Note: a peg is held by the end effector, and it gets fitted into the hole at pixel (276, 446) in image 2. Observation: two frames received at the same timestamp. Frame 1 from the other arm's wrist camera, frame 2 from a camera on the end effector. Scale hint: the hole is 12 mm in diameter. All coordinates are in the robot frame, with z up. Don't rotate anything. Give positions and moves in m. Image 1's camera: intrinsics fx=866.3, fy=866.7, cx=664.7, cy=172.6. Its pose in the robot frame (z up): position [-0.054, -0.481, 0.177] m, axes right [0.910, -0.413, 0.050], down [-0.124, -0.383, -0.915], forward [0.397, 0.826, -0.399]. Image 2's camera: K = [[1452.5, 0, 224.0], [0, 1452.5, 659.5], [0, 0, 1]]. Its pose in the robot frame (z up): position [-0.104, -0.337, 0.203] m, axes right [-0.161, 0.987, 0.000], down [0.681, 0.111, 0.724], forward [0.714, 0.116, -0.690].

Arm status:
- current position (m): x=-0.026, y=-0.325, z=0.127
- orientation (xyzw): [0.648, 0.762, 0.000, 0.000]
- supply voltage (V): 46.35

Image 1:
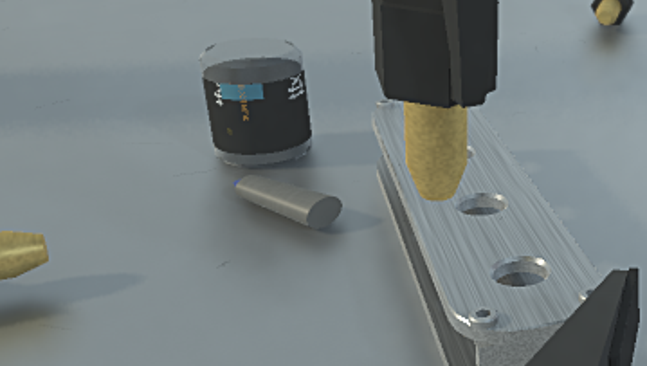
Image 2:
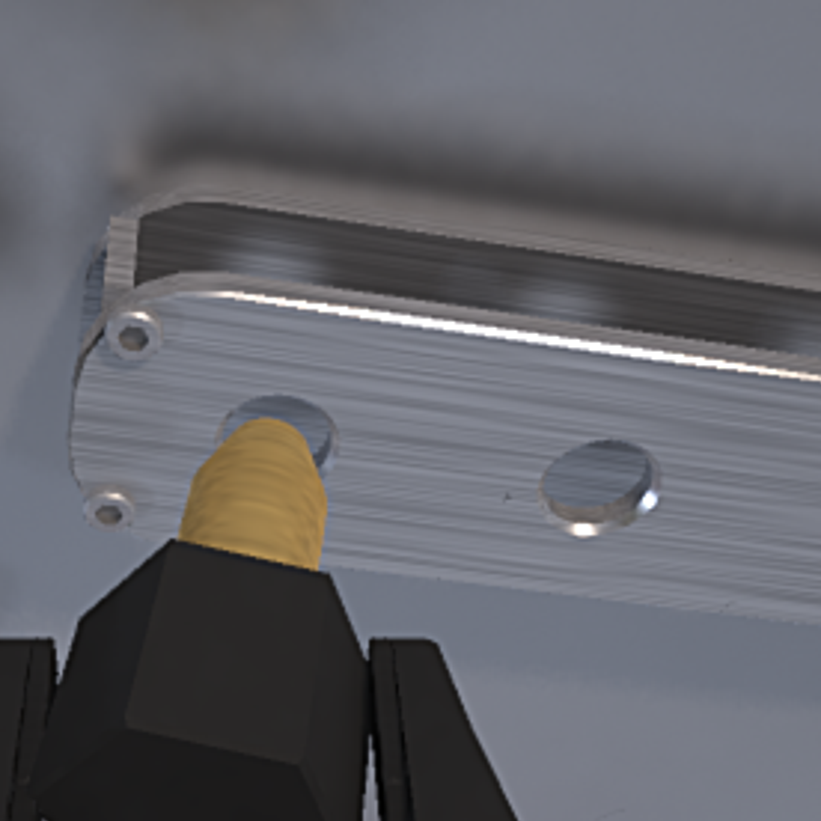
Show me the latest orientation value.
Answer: [0.648, 0.762, 0.000, 0.000]

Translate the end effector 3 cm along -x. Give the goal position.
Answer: x=-0.056, y=-0.325, z=0.127

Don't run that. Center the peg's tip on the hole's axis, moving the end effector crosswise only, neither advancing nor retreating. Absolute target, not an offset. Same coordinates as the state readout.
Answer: x=-0.008, y=-0.320, z=0.127
